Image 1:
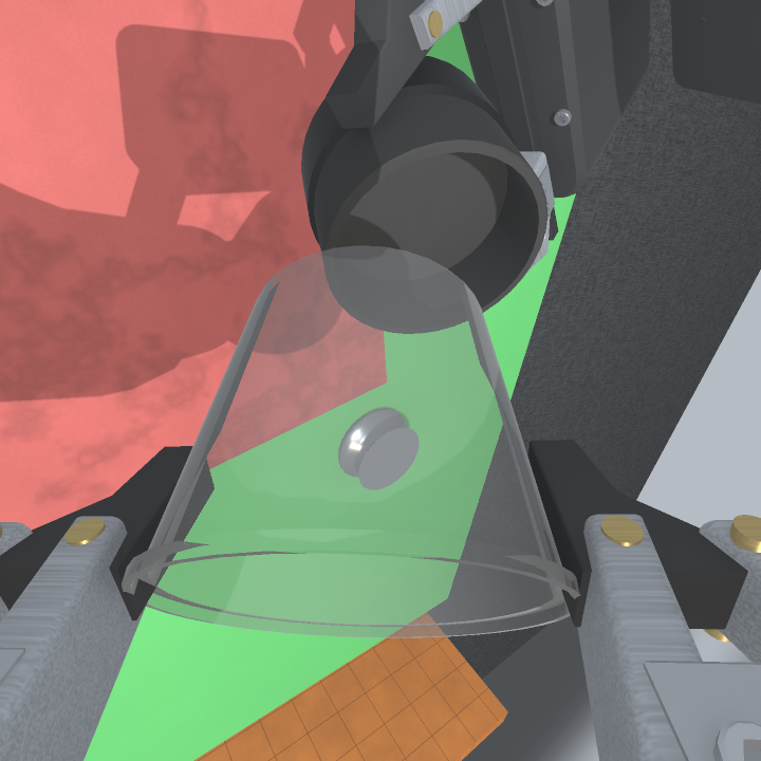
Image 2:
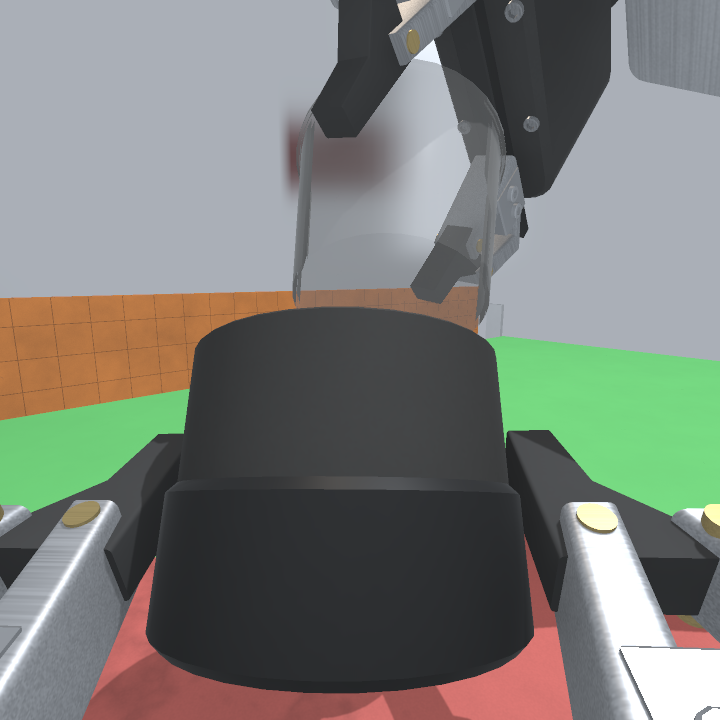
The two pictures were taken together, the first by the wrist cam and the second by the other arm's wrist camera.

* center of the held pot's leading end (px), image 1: (368, 338)
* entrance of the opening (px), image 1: (437, 256)
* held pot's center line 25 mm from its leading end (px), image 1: (363, 443)
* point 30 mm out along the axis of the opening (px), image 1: (476, 347)
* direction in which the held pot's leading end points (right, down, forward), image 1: [0.02, -0.81, 0.58]
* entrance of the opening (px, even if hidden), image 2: (346, 367)
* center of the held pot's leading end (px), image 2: (388, 306)
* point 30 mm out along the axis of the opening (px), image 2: (348, 233)
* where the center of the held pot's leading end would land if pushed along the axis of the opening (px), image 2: (390, 391)
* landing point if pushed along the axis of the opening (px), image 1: (352, 271)
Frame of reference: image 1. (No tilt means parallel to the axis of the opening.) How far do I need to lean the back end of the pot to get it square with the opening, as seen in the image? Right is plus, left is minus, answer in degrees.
13°
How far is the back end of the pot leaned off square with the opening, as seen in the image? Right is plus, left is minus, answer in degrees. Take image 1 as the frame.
-13°
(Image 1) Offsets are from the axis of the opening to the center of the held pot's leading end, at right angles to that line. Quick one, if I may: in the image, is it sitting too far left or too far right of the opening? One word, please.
left
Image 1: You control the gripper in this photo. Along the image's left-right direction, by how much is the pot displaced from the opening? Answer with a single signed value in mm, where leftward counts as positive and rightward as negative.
+20 mm
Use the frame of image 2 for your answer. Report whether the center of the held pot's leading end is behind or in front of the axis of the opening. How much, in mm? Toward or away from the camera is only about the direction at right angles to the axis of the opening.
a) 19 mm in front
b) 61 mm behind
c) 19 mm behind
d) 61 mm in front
c
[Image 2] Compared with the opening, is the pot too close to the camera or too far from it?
Too far
